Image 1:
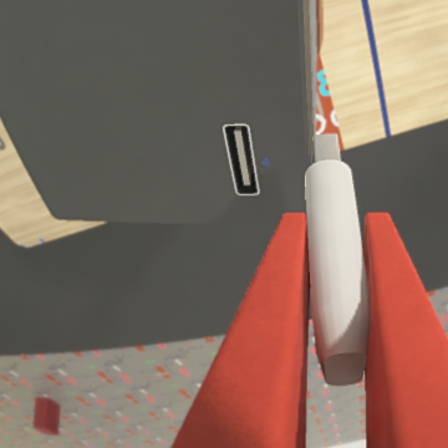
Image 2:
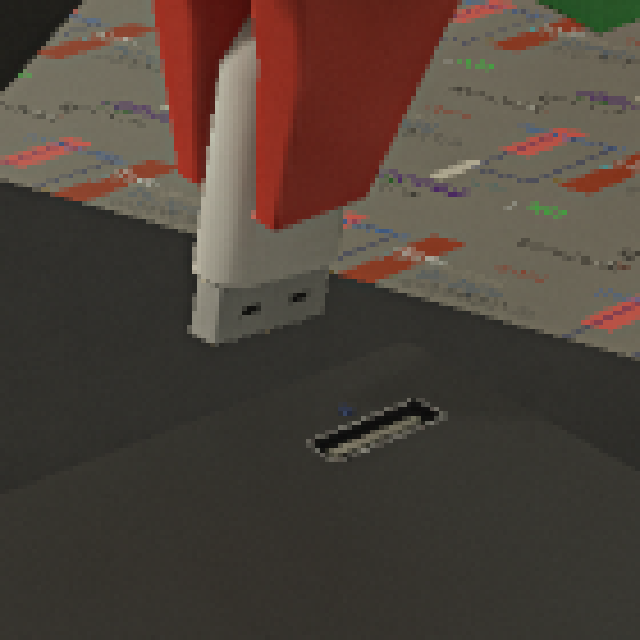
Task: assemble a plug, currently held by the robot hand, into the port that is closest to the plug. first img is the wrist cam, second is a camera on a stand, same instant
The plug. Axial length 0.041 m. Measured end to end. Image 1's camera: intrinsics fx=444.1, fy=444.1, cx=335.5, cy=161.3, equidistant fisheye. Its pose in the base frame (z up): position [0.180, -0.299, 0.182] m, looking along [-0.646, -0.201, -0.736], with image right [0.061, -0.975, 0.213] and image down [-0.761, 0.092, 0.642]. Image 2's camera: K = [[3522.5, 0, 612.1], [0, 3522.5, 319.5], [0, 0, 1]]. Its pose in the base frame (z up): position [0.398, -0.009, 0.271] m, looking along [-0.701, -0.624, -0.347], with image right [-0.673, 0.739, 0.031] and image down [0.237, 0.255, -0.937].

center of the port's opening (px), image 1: [242, 161]
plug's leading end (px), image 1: [325, 170]
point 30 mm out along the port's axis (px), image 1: [221, 275]
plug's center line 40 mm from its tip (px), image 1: [344, 364]
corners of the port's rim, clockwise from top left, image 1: [224, 125], [247, 125], [258, 193], [237, 193]
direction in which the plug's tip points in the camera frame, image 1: [-0.08, -0.70, 0.71]
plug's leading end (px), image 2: [257, 324]
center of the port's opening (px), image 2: [376, 429]
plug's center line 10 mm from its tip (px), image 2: [267, 250]
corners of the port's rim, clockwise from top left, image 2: [306, 443], [415, 399], [444, 416], [335, 461]
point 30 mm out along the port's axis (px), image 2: [412, 213]
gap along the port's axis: 7.4 mm
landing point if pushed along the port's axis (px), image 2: [249, 375]
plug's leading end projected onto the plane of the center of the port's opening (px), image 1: [325, 147]

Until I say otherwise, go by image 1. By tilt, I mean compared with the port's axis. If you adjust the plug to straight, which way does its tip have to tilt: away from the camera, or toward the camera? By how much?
Away from the camera, 3 degrees

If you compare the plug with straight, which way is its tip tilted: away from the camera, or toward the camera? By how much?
Toward the camera, 3 degrees

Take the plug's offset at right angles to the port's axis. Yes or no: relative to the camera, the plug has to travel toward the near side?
No

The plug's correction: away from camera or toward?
Away from the camera.

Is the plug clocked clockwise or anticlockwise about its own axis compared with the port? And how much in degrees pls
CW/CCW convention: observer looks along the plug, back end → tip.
0°
